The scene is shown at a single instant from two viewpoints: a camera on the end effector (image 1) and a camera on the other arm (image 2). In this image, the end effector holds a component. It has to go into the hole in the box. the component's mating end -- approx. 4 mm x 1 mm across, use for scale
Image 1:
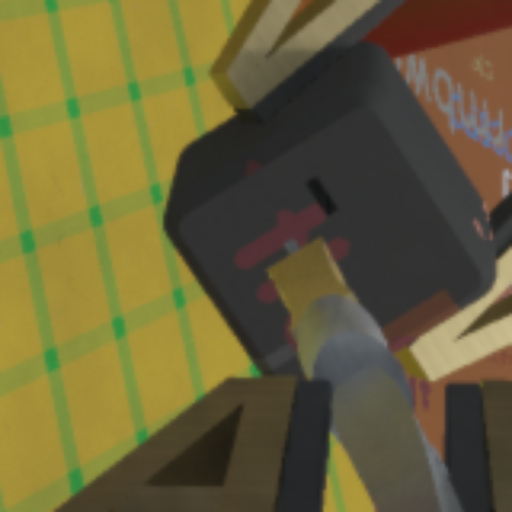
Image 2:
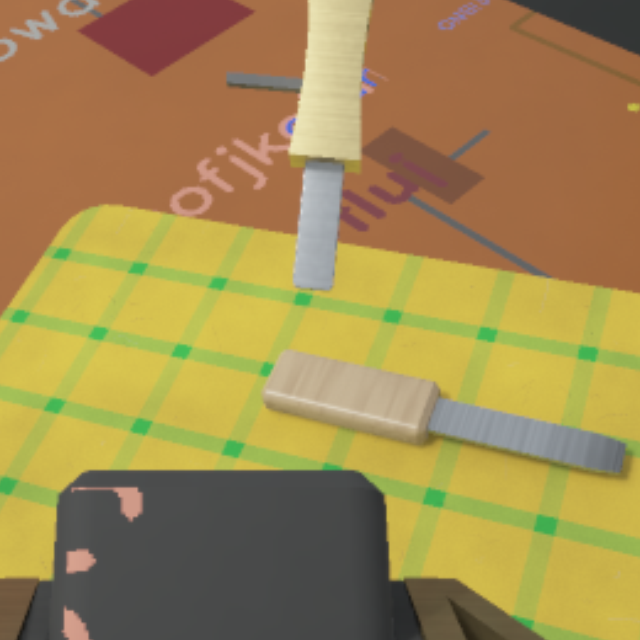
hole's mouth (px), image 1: (321,196)
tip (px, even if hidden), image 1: (298,258)
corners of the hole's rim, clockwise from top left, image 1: (304,183), (316,175), (338,209), (326,217)
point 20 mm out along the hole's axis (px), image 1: (318,284)
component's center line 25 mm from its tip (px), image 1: (330,325)
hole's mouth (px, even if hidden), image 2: (286,497)
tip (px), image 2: (312,289)
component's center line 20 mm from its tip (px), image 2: (331,95)
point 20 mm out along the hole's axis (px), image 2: (281,287)
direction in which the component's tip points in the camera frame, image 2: [-0.12, 0.94, -0.33]
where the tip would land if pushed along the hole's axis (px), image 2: (320,498)
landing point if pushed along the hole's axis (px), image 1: (304,174)
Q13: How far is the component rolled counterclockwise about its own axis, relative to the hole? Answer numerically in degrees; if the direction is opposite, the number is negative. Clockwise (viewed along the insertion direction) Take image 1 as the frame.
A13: -5
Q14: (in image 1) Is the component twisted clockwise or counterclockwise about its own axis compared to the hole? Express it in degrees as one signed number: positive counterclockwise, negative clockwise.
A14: -5
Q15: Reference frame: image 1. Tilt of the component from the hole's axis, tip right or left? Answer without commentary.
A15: left
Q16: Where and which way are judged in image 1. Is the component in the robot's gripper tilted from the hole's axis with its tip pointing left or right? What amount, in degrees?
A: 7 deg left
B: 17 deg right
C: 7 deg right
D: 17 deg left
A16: A
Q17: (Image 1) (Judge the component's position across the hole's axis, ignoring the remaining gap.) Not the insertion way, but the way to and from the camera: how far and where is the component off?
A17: 2.4 mm too close to the camera
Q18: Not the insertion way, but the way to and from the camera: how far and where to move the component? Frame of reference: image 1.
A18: 2.4 mm farther from the camera
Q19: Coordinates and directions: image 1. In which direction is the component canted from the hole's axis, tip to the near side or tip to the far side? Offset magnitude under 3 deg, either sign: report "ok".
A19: far side
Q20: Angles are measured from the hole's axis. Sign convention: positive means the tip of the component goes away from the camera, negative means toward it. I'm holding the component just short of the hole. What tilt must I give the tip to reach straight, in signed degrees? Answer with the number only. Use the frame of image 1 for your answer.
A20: -13
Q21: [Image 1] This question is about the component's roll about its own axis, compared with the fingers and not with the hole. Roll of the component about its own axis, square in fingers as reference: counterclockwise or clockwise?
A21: counterclockwise
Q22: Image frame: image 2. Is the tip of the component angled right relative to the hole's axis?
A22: no
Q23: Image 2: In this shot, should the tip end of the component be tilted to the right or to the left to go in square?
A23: It should be tilted to the right.
